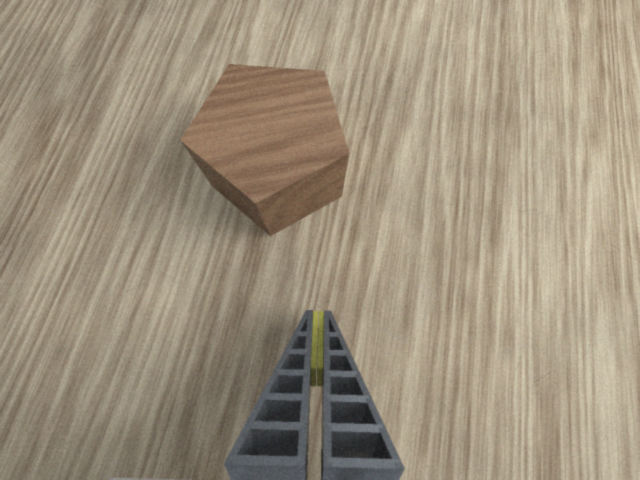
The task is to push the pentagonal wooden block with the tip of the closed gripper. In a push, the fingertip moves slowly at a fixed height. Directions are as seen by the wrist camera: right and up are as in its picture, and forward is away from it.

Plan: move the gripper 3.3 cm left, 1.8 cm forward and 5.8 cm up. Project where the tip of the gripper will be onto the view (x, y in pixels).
[250, 191]

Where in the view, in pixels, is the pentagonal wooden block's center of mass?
[274, 151]

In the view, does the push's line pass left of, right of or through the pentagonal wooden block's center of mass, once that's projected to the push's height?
Left of it

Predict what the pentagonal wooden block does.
It slides, and turns clockwise by about 25° (seen from above).

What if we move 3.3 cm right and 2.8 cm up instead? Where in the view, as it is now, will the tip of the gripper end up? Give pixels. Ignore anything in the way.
[396, 253]
